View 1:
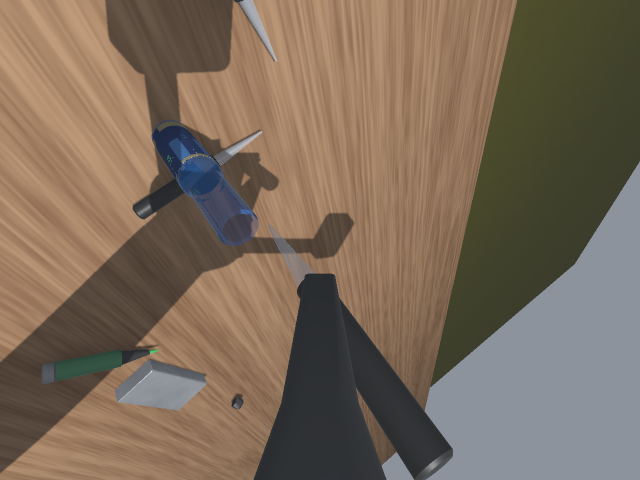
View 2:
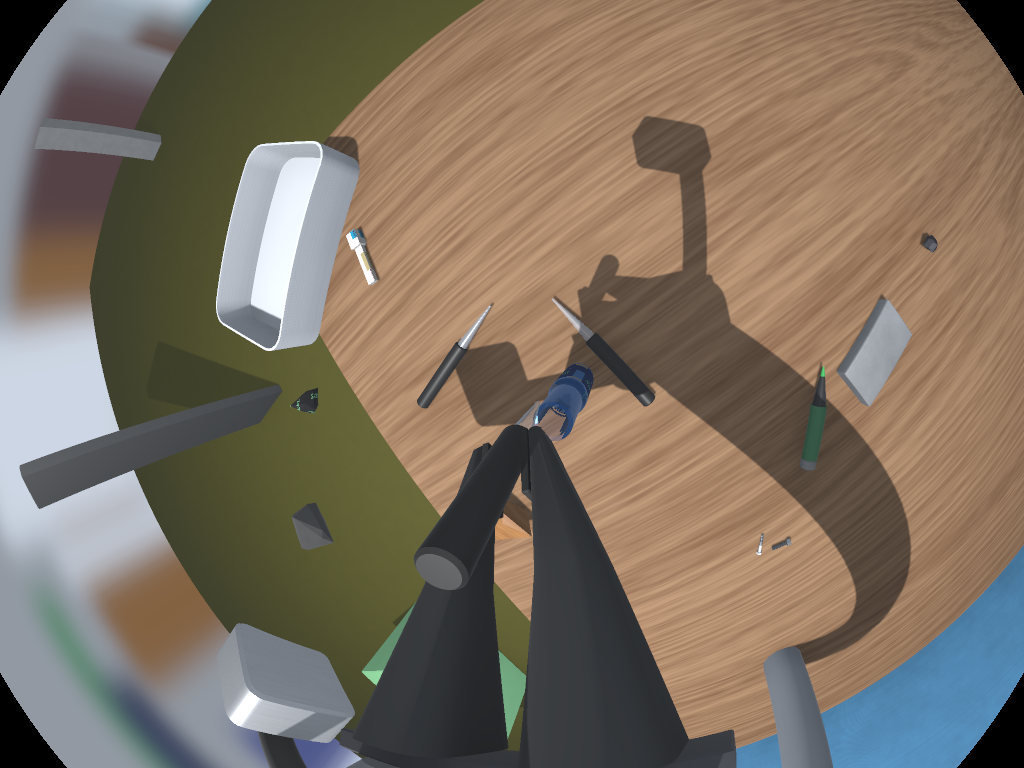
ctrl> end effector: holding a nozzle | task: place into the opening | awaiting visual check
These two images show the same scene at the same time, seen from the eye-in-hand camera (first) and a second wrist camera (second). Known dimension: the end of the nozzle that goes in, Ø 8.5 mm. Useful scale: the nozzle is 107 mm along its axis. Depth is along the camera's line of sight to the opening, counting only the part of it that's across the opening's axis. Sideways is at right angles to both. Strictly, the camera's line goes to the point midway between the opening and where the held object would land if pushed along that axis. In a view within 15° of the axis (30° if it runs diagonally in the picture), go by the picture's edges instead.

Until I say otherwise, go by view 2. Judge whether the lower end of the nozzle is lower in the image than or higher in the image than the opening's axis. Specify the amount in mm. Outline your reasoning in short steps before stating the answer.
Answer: Tip at (538, 402), opening at (552, 421)
Gap along the axis ≈ 6.4 mm
Pushed straight in, it lands at (541, 399)
Its miss has a component of 21.7 px toward the top of the picture
Scale that way ≈ 2.06 px/mm
Offset = 21.7 / 2.06 = 10.5 mm
Answer: 10.5 mm higher

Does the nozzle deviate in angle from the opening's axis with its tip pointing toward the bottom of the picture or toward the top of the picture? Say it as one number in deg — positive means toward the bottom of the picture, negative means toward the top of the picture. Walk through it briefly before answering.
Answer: Tip at (538, 402)
50 mm back along its center line: (510, 450)
If it were straight, that would be at (505, 439)
The difference has a component of 11.0 px toward the bottom of the picture
At about 2.88 px/mm, that's 11.0 / 2.88 = 3.8 mm
Its rear end leans asin(3.8 / 50) = 4° that way, so its tip points toward the top of the picture
Answer: -4

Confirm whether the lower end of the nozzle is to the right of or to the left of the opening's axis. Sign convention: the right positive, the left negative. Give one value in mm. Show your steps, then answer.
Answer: Tip at (538, 402), opening at (552, 421)
Gap along the axis ≈ 6.4 mm
Pushed straight in, it lands at (541, 399)
Its miss has a component of 12.1 px to the left
Scale that way ≈ 2.11 px/mm
Offset = 12.1 / 2.11 = 5.7 mm
Answer: -5.7

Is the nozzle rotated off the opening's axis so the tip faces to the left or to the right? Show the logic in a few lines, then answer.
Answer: Tip at (538, 402)
50 mm back along its center line: (510, 450)
If it were straight, that would be at (505, 439)
The difference has a component of 4.9 px to the right
At about 2.99 px/mm, that's 4.9 / 2.99 = 1.6 mm
Its rear end leans asin(1.6 / 50) = 2° that way, so its tip points to the left
Answer: Left
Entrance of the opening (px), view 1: (238, 228)
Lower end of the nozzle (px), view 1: (269, 225)
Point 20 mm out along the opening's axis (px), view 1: (257, 253)
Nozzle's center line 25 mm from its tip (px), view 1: (292, 259)
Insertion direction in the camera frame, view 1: [-0.55, -0.55, 0.63]
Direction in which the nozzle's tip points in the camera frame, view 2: [0.24, -0.27, 0.93]
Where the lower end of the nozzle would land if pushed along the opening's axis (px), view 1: (262, 218)
